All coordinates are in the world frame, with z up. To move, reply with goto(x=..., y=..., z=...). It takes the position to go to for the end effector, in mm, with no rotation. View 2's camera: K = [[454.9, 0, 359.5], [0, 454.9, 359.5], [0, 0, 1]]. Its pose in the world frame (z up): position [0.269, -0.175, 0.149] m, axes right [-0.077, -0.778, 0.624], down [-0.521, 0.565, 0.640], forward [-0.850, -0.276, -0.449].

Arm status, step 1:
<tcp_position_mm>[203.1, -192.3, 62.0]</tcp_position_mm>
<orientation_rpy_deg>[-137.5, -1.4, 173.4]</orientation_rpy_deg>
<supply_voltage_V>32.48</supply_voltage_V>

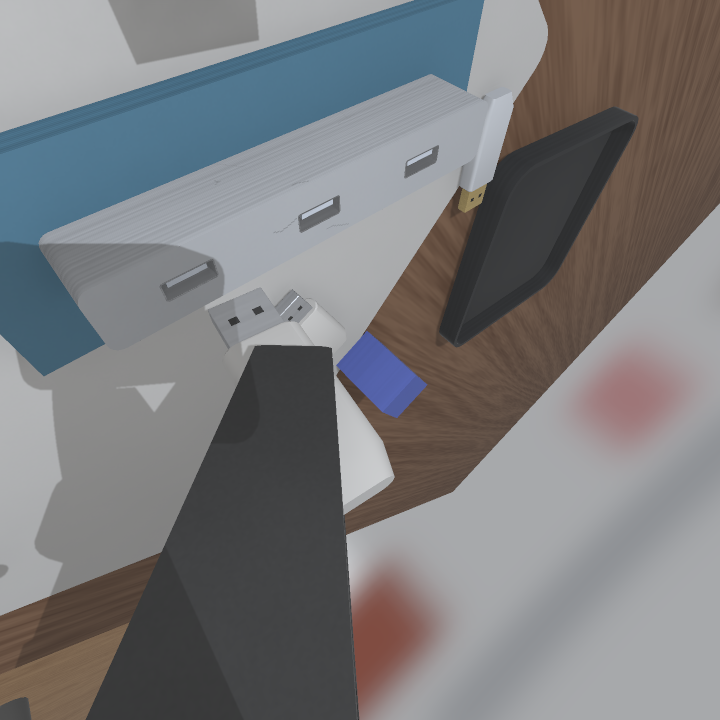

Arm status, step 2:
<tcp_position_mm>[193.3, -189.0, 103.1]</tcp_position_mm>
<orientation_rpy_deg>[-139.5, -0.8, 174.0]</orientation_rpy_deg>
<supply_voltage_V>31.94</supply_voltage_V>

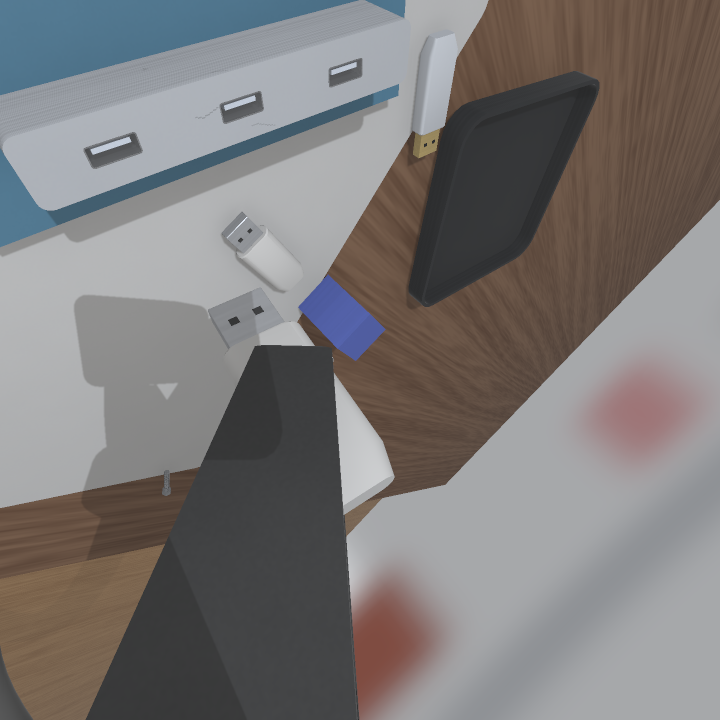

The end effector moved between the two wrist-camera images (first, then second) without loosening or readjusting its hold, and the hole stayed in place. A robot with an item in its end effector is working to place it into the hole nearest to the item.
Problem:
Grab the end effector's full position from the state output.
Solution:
[193.3, -189.0, 103.1]
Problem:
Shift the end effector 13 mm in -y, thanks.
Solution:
goto(x=193.3, y=-202.0, z=103.1)
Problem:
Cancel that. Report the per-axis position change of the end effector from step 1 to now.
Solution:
[-9.8, 3.3, 41.1]
